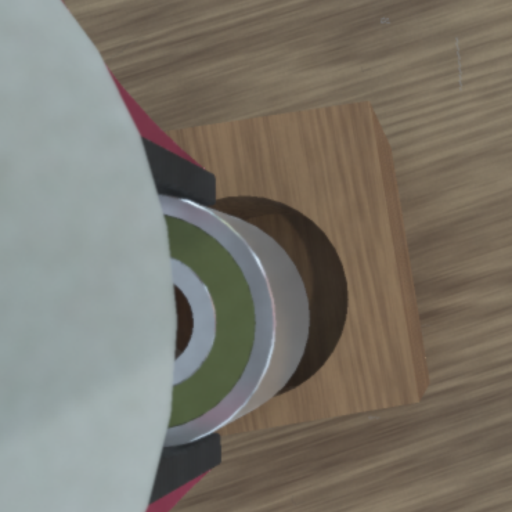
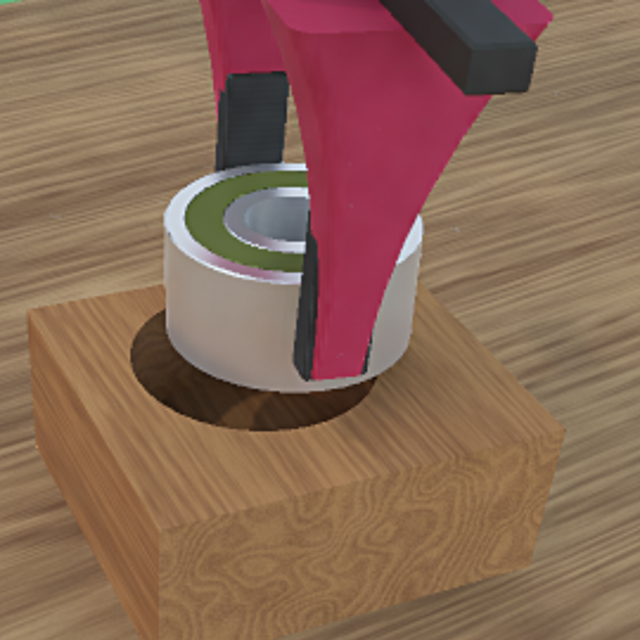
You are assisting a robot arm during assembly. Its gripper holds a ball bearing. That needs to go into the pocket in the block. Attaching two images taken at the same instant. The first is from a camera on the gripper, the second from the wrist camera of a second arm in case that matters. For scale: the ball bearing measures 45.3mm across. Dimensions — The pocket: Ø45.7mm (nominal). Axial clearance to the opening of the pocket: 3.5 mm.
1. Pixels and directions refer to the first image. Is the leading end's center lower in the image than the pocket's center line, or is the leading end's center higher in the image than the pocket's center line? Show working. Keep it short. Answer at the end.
Leading end at [202, 317], pocket at [244, 298]
Gap along the axis ≈ 3.5 mm
Pushed straight in, it lands at [210, 317]
Its miss has a component of 19.6 px down in the image
Scale that way ≈ 4.51 px/mm
Offset = 19.6 / 4.51 = 4.3 mm
Answer: Lower
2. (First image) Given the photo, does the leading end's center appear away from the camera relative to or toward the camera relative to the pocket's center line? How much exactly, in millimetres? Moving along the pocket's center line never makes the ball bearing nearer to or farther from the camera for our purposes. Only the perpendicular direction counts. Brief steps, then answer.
The first image: leading end at [202, 317], pocket at [244, 298]
The second image: leading end at [288, 324], pocket at [254, 356]
Let g be the gap along the axis, d the offset away from the first image's camera, and s the offset downward in the first image
s ≈ 4.4 mm
In the first image it looks 7.9 mm out along the axis: 0.39 g + 0.92 d - 0.04 s = 7.9
In the second image it looks 6.3 mm out along the axis: 0.84 g + 0.15 d + 0.53 s = 6.3
Solving: g = 3.4 mm, d = 7.3 mm
Answer: Away, 7.3 mm
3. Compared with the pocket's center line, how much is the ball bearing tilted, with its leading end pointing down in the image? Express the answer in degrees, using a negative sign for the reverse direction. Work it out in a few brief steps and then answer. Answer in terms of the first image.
Leading end at [202, 317]
10 mm back along its center line: [177, 319]
If it were straight, that would be at [176, 317]
The difference has a component of 1.7 px down in the image
At about 5.12 px/mm, that's 1.7 / 5.12 = 0.3 mm
Its tail end leans asin(0.3 / 10) = 2° that way, so its leading end points up in the image
Answer: -2
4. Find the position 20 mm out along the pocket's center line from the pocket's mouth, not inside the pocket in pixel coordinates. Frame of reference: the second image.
[260, 258]
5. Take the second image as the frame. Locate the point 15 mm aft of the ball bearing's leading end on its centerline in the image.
[292, 249]
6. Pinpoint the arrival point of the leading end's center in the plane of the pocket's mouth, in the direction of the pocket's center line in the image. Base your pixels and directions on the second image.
[286, 340]
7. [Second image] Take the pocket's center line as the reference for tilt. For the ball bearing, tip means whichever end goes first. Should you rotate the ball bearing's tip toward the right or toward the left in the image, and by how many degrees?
Toward the left, 2°
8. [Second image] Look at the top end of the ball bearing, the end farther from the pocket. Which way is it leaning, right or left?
Left
